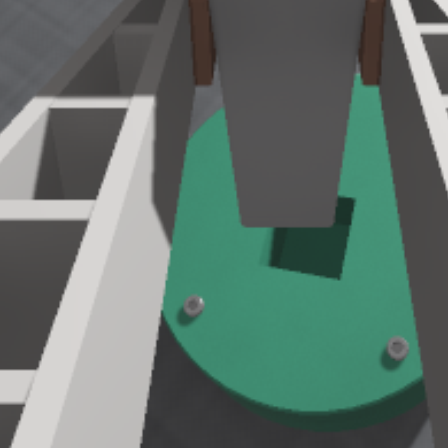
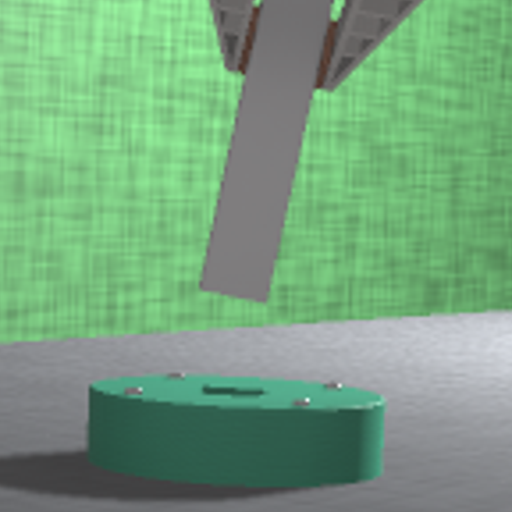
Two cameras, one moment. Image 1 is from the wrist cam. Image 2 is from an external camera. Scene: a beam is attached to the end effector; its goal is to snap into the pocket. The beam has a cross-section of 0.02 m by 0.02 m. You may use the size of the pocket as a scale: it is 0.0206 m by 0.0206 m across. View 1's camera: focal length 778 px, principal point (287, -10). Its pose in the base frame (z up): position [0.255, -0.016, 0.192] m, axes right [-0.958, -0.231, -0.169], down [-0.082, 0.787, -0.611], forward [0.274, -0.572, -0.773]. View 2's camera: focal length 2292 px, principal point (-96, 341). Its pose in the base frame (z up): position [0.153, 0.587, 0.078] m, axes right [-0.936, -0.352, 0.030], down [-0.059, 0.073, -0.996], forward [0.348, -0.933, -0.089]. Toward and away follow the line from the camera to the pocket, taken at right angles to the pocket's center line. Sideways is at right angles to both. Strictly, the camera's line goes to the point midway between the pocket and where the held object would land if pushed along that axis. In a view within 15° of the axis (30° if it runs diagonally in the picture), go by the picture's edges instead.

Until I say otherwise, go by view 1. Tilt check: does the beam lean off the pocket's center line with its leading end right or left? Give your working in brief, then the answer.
Leading end at (287, 182)
50 mm back along its center line: (287, 68)
If it were straight, that would be at (237, 58)
The difference has a component of 41.9 px right
At about 5.94 px/mm, that's 41.9 / 5.94 = 7.1 mm
Its rear end leans asin(7.1 / 50) = 8° that way, so its leading end points left
So: left

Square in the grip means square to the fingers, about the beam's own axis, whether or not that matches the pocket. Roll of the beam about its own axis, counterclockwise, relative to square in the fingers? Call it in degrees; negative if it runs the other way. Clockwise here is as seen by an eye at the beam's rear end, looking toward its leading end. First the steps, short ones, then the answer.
Across its leading end, its midline runs from (241, 182) to (332, 182)
Square in the fingers, that would run from (241, 182) to (332, 182)
So it's rolled about 0°
So: 0

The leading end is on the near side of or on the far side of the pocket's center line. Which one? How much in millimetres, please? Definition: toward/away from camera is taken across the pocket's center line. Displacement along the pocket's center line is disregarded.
0.0 mm

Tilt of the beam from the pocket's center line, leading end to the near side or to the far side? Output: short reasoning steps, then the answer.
Leading end at (287, 182)
50 mm back along its center line: (287, 68)
If it were straight, that would be at (237, 58)
The difference has a component of 25.8 px to the near side
At about 4.88 px/mm, that's 25.8 / 4.88 = 5.3 mm
Its rear end leans asin(5.3 / 50) = 6° that way, so its leading end points to the far side
So: far side

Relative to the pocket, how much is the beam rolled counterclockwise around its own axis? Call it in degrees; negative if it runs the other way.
13

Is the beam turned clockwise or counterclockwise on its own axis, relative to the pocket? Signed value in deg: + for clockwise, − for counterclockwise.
-13
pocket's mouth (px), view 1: (307, 231)
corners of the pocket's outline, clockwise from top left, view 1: (278, 186), (355, 198), (340, 280), (258, 264)
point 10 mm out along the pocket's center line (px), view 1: (301, 215)
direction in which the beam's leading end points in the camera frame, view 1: [0.00, 0.58, 0.81]
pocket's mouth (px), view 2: (229, 391)
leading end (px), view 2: (232, 293)
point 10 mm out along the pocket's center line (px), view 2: (230, 358)
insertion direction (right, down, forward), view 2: [-0.03, 1.00, 0.09]
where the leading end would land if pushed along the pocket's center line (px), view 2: (228, 391)
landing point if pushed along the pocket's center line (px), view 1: (307, 231)

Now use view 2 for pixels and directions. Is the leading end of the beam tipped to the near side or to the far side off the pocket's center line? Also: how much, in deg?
3 degrees to the far side
